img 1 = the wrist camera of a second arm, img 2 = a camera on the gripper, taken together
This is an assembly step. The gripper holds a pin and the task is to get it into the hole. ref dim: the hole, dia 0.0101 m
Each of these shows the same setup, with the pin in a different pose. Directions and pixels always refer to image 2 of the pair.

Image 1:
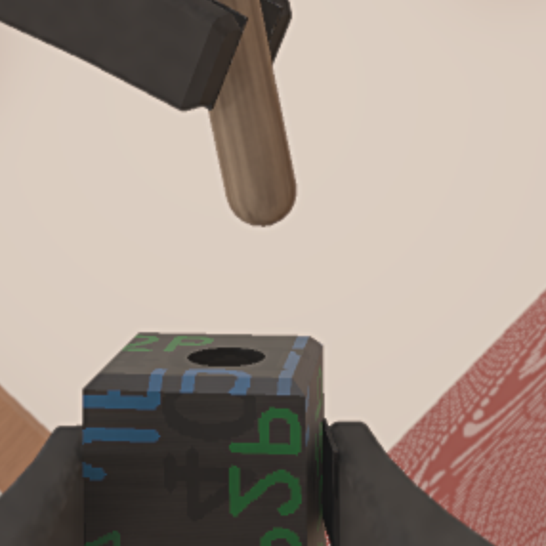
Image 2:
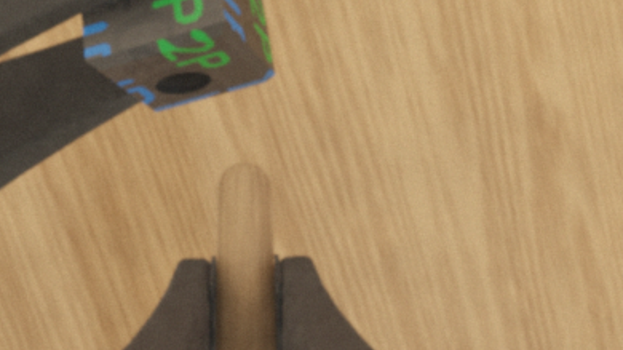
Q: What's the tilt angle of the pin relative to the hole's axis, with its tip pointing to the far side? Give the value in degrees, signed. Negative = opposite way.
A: 8

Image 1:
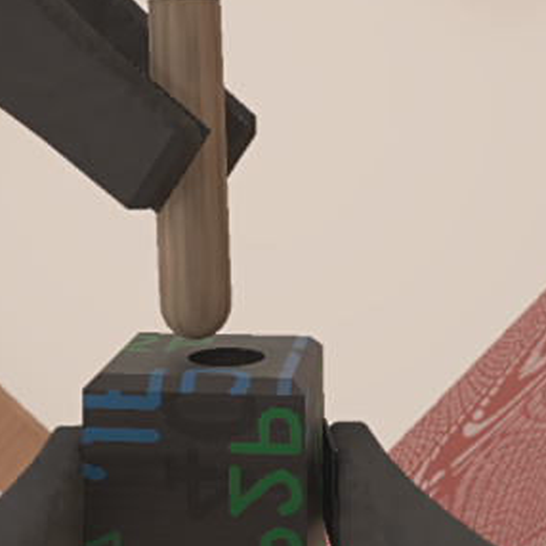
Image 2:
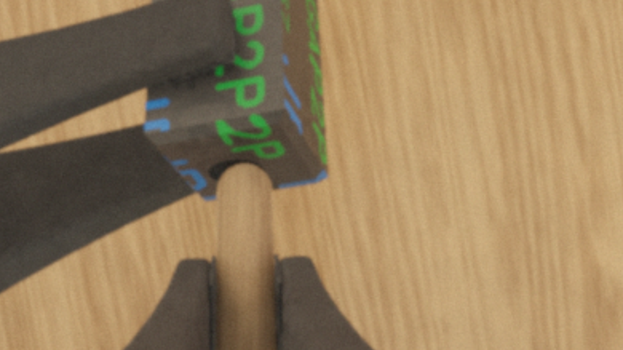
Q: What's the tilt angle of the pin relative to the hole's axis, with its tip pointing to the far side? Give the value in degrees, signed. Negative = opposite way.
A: 1

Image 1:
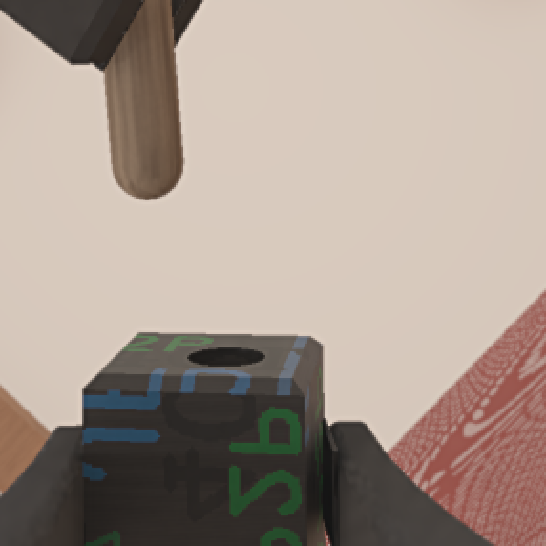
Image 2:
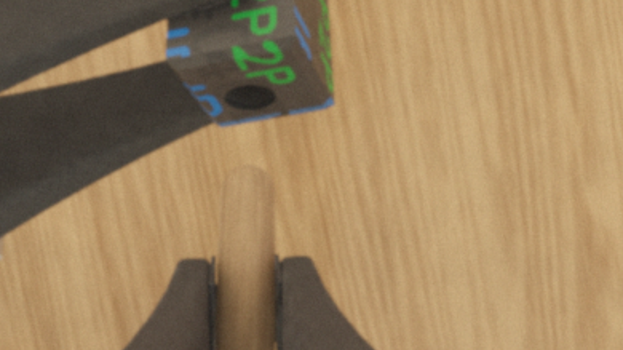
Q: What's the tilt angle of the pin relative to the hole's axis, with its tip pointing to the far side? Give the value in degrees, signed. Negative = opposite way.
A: 3
